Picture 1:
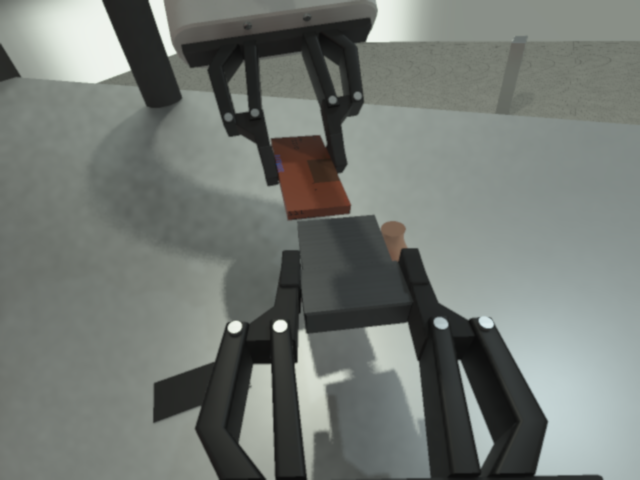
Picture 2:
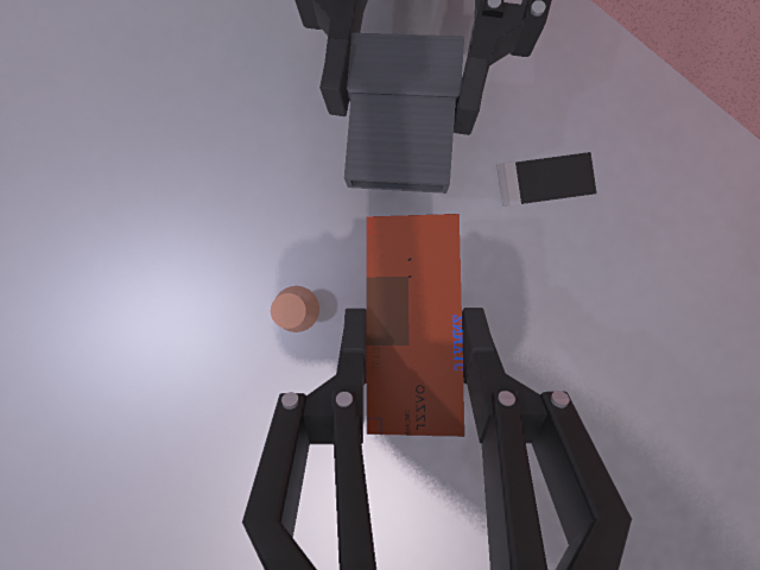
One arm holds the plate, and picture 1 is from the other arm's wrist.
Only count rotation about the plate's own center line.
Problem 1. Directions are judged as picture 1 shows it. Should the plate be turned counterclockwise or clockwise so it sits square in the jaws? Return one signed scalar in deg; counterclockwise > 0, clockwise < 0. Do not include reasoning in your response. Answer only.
6
